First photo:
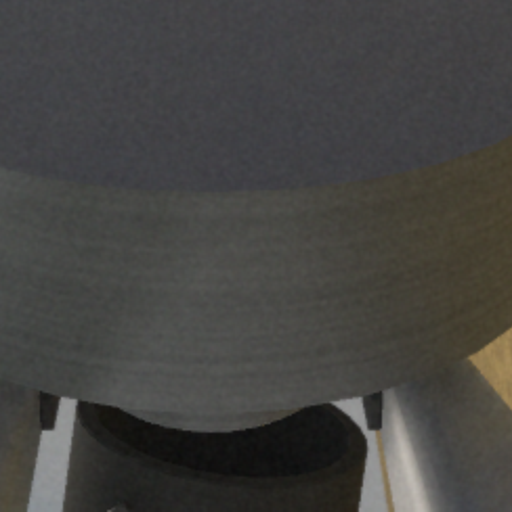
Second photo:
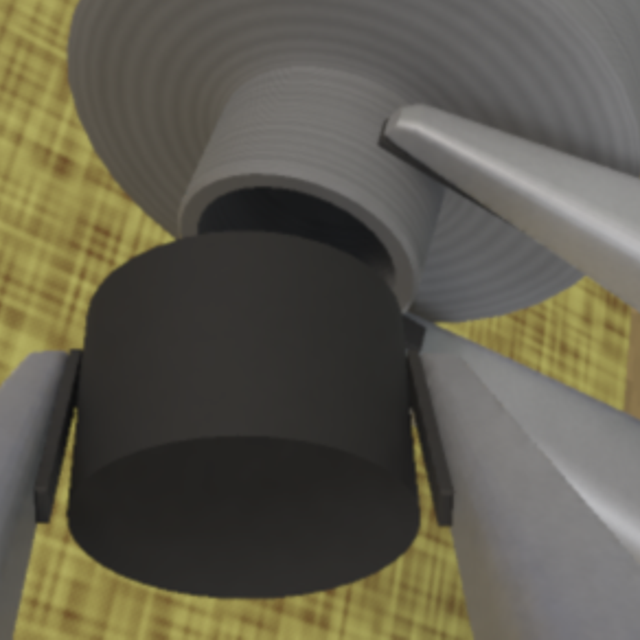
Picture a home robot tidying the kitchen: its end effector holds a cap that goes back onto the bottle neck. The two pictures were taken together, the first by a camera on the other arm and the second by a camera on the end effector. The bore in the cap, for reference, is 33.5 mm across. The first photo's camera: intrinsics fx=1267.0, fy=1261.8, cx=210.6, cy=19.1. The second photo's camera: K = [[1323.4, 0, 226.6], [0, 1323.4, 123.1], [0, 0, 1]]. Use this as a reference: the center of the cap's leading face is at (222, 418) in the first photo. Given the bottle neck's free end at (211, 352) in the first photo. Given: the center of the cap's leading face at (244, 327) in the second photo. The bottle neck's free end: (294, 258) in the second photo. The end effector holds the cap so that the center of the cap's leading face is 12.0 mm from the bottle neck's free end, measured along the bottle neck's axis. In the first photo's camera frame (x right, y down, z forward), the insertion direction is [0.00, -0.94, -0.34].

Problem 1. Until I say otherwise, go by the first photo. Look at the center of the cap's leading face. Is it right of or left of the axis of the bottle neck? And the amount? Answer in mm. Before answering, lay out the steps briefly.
Leading end at (222, 418), bottle neck at (211, 352)
Gap along the axis ≈ 12.0 mm
Pushed straight on, it lands at (222, 341)
Its miss has a component of 11.5 px right
Scale that way ≈ 7.93 px/mm
Offset = 11.5 / 7.93 = 1.5 mm
So: 1.5 mm right
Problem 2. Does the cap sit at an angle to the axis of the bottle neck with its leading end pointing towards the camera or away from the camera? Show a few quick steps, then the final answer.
Leading end at (222, 418)
10 mm back along its center line: (212, 492)
If it were straight, that would be at (222, 481)
The difference has a component of 14.0 px towards the camera
At about 5.21 px/mm, that's 14.0 / 5.21 = 2.7 mm
Its back end leans asin(2.7 / 10) = 16° that way, so its leading end points away from the camera
So: away
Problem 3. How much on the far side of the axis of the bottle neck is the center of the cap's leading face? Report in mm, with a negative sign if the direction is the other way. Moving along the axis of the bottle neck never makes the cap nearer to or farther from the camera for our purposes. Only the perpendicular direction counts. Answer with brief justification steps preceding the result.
The first photo: leading end at (222, 418), bottle neck at (211, 352)
The second photo: leading end at (244, 327), bottle neck at (294, 258)
Let g be the gap along the axis, d the offset away from the first photo's camera, and s the offset to the right in the first photo
s ≈ 1.4 mm
In the first photo it looks 8.4 mm out along the axis: 0.82 g - 0.57 d = 8.4
In the second photo it looks -2.8 mm across the axis (right is positive): -0.95 d - 0.3 s = -2.8
Solving: g = 12.0 mm, d = 2.5 mm
So: 2.5
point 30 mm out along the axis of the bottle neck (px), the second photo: (220, 461)
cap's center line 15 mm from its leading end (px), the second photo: (243, 438)
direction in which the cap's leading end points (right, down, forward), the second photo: [0.01, -0.73, 0.68]
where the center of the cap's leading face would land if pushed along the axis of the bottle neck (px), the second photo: (272, 253)
